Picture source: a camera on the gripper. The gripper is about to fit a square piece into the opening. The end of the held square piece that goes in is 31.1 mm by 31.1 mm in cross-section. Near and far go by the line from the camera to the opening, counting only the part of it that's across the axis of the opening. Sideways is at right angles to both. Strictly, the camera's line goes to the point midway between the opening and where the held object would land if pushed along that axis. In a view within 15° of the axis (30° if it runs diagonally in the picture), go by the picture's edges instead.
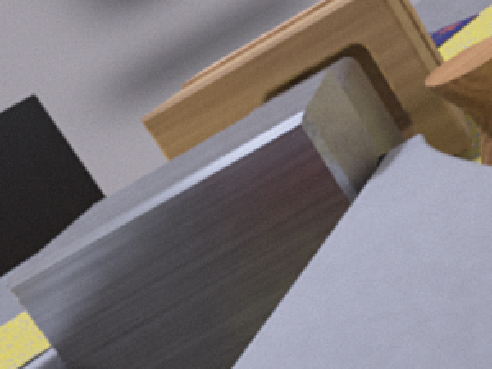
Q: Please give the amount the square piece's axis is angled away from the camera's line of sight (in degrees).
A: 19.0°
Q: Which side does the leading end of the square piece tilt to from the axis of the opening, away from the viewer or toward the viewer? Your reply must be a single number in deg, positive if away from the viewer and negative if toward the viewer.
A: -0.4
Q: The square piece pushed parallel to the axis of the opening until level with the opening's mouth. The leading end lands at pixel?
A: (339, 116)
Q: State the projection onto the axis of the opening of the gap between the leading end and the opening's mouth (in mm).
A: 19.3 mm
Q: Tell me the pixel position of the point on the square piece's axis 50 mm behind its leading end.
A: (294, 225)
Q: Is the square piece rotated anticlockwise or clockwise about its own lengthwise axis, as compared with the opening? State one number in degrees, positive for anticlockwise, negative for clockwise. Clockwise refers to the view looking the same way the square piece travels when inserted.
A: 0.0
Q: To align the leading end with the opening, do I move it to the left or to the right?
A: Right
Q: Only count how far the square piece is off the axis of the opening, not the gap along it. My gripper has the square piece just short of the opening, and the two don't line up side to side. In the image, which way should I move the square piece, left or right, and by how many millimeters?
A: Right, 0.8 mm
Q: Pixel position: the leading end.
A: (330, 137)
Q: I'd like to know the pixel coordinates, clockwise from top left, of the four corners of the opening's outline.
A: (258, 99), (361, 39), (422, 140), (321, 197)
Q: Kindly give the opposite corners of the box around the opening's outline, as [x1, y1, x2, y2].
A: [258, 39, 422, 197]
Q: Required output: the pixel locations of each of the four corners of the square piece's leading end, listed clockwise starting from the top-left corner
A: (243, 115), (352, 52), (417, 159), (310, 219)
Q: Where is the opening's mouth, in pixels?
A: (340, 119)
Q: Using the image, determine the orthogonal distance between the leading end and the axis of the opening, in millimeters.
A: 1.0 mm
